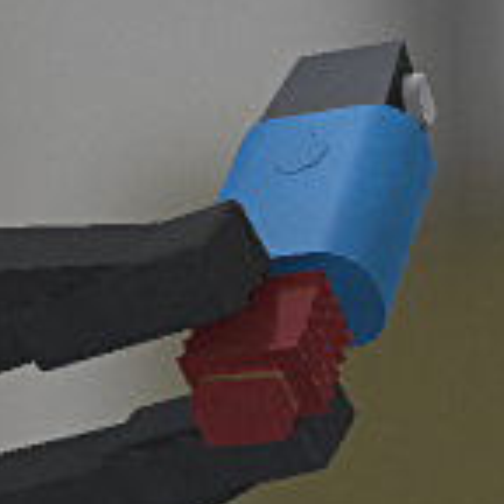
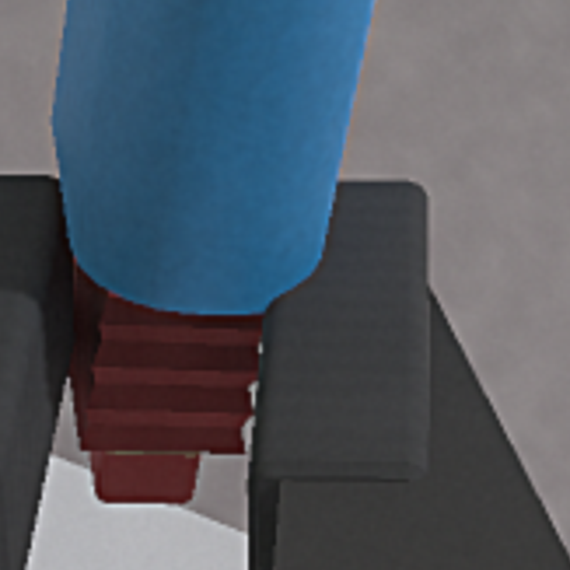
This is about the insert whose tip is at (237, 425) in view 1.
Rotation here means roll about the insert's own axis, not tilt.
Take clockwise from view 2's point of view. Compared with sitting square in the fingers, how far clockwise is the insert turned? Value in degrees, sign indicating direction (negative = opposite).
-12
